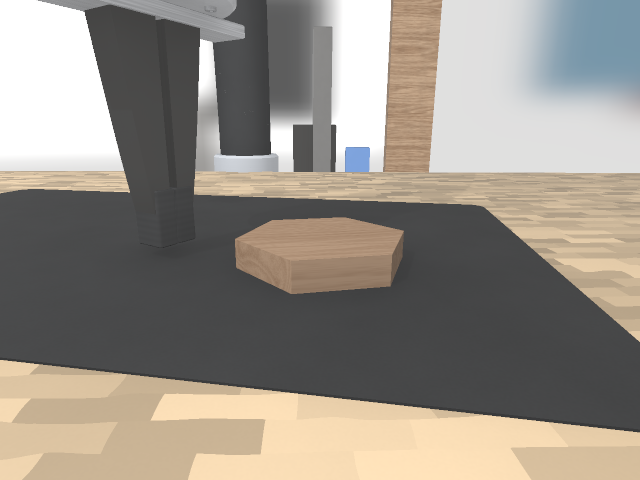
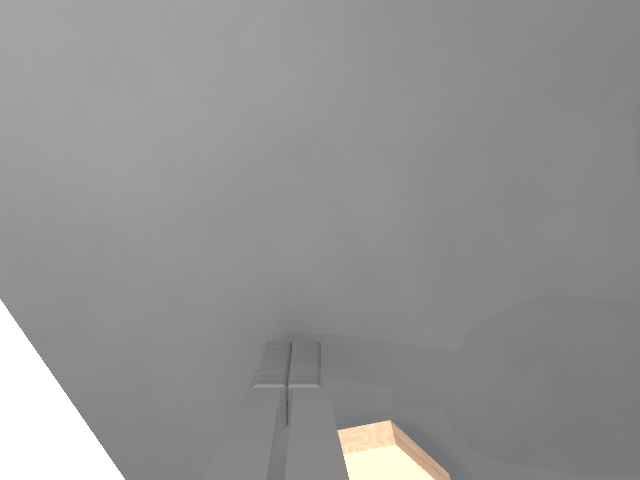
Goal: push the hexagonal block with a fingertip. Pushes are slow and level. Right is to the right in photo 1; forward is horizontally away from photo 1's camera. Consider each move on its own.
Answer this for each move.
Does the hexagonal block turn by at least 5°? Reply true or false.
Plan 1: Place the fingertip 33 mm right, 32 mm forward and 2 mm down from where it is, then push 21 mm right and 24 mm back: false
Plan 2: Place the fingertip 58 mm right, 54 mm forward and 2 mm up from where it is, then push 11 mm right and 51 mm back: false
